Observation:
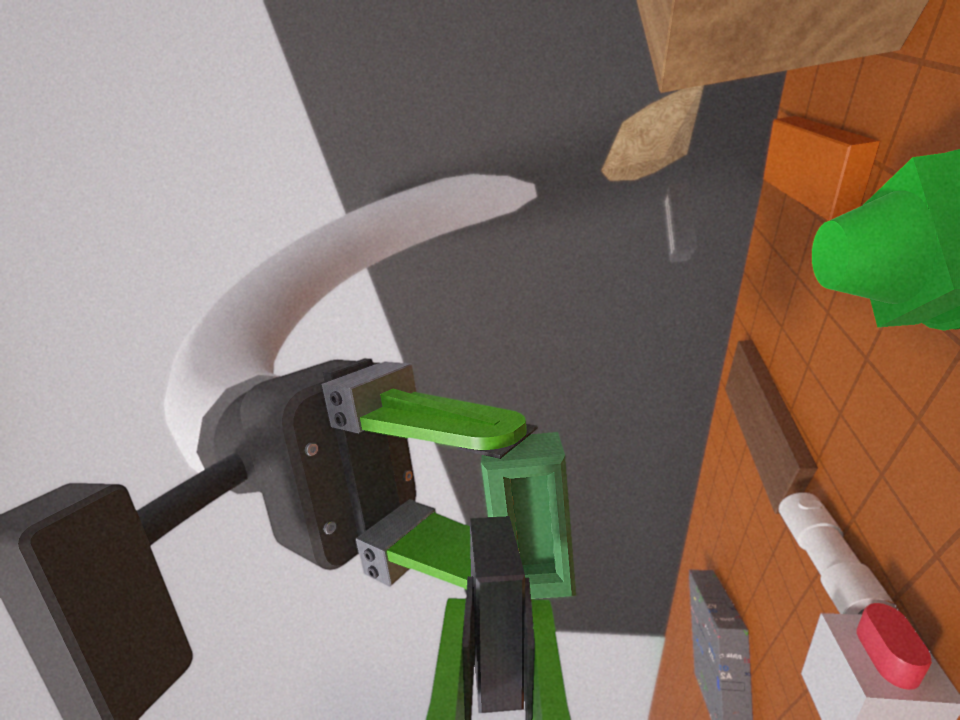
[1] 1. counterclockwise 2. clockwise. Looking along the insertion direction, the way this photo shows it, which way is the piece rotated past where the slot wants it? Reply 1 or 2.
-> 2
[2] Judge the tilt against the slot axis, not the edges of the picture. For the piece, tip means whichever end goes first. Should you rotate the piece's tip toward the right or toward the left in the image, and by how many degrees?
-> Toward the right, 7°
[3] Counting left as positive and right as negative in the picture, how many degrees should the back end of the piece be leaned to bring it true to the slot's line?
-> 7°
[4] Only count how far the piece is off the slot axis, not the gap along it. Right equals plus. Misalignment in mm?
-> -12.5 mm
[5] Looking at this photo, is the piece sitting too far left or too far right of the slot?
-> It's sitting too far left.
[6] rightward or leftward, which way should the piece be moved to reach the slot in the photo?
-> rightward
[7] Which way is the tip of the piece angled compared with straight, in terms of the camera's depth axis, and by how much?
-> Away from the camera, 4°
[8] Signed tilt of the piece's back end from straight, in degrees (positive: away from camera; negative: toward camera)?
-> -4°
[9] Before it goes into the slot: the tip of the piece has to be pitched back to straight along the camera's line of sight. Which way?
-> Toward the lens
